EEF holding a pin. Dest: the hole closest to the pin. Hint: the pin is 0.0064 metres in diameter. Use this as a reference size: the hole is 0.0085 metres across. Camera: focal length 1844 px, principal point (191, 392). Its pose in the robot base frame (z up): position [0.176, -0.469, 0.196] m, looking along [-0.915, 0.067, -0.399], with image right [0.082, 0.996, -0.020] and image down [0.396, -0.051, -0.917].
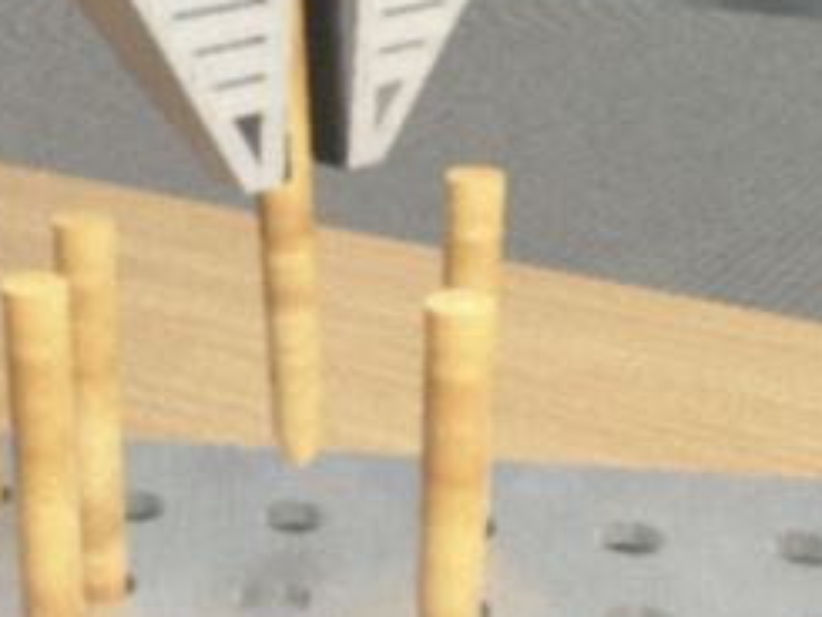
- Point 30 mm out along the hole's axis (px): (295, 288)
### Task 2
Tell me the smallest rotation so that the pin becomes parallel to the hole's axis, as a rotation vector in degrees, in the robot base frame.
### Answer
[-3, 2, 0]
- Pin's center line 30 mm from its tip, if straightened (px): (301, 224)
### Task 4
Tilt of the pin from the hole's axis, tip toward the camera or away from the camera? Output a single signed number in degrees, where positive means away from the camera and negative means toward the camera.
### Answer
-1
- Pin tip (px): (300, 460)
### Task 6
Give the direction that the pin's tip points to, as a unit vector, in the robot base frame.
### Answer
[0.03, 0.06, -1.00]
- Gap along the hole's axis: 8 mm
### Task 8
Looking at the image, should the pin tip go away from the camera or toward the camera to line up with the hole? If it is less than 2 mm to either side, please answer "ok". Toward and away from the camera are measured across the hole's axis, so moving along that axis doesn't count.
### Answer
ok
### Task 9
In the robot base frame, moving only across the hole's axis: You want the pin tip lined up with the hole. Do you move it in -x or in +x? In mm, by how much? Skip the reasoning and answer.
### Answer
-x, 1 mm
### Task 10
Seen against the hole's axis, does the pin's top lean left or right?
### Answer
Left
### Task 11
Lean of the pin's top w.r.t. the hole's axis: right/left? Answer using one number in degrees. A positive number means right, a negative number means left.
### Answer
-4
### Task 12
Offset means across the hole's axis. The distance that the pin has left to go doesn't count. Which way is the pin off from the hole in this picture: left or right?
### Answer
right
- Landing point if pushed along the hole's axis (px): (300, 521)
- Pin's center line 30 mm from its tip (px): (285, 223)
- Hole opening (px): (294, 516)
